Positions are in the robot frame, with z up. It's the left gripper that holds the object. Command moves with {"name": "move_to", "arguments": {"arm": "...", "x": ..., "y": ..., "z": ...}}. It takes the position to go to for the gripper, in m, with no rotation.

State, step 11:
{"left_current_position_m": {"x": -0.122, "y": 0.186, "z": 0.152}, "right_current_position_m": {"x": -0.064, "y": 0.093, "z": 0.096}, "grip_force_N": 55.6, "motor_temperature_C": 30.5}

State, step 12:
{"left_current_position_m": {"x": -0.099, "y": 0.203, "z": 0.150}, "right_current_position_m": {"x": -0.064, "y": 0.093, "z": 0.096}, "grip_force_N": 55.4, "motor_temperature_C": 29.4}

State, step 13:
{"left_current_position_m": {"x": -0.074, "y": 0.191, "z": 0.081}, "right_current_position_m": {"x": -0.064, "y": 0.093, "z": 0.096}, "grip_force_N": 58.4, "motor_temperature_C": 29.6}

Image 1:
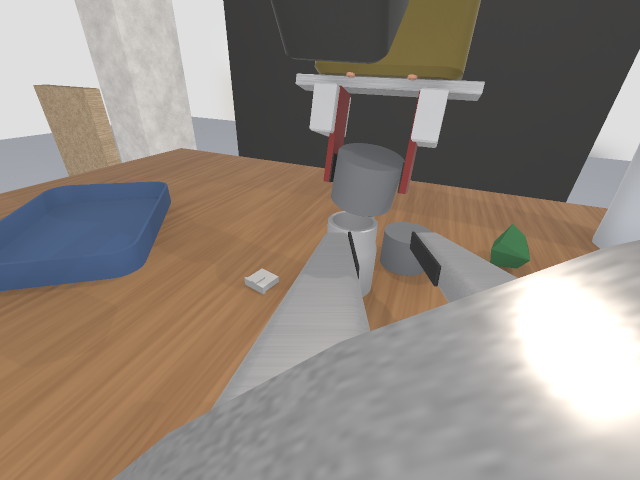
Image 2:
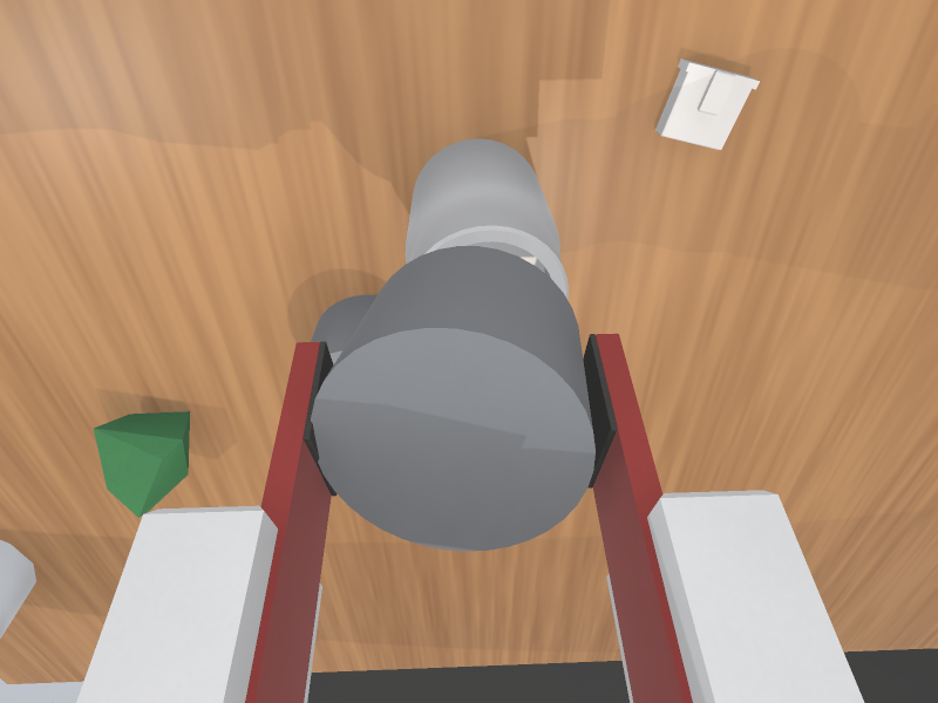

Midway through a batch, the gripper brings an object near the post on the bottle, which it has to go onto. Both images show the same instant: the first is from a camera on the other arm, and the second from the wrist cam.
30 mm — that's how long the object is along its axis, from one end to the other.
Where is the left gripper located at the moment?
{"x": -0.074, "y": 0.191, "z": 0.081}
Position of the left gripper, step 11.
{"x": -0.122, "y": 0.186, "z": 0.152}
